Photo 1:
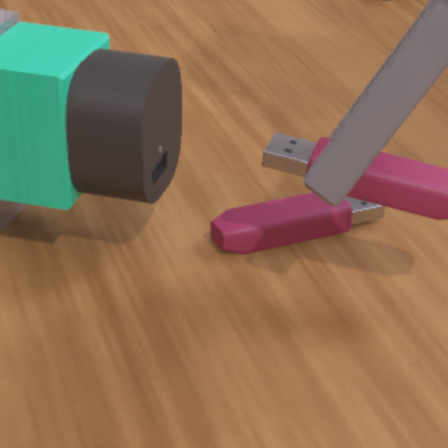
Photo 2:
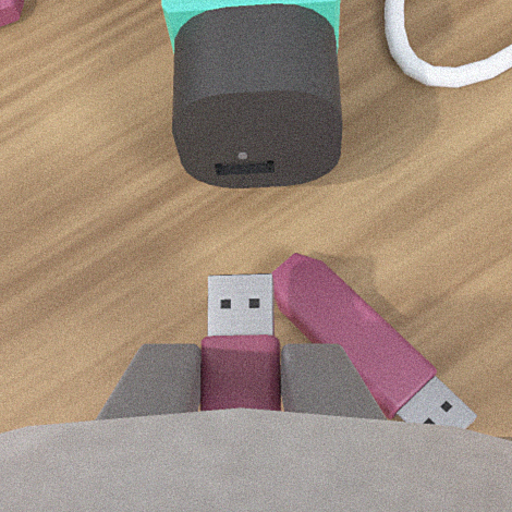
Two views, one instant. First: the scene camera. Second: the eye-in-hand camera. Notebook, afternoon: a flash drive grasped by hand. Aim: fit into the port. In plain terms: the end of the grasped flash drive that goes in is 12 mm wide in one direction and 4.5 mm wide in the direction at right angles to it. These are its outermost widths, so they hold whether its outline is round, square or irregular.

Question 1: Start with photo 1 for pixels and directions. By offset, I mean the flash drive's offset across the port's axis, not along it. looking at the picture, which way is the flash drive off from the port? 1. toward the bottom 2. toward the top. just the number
2
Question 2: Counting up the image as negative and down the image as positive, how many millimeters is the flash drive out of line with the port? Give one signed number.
-9.0 mm
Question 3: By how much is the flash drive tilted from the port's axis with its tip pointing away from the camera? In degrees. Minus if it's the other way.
-1.6
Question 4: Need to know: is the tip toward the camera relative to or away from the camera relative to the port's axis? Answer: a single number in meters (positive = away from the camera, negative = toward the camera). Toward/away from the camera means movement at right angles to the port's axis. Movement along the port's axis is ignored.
-0.0047
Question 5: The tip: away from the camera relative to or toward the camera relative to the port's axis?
toward
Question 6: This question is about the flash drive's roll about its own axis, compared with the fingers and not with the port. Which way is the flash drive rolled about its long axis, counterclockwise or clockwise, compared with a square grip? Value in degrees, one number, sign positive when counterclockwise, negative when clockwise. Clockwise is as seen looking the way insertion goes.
5.7
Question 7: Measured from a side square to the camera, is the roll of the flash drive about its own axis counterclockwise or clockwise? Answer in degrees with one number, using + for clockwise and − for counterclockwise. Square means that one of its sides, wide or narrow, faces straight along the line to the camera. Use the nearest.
-26.9
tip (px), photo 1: [268, 148]
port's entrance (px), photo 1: [159, 168]
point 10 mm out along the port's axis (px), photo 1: [195, 173]
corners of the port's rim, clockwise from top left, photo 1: [166, 149], [166, 167], [152, 186], [151, 169]
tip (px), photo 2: [241, 277]
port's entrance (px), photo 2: [244, 168]
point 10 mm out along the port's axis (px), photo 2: [245, 209]
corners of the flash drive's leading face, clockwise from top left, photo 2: [207, 274], [272, 272], [273, 279], [211, 281]
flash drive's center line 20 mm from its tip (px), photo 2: [241, 383]
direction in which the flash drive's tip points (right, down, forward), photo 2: [0.00, -0.95, 0.30]
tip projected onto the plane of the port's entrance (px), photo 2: [239, 142]
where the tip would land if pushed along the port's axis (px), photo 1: [158, 133]
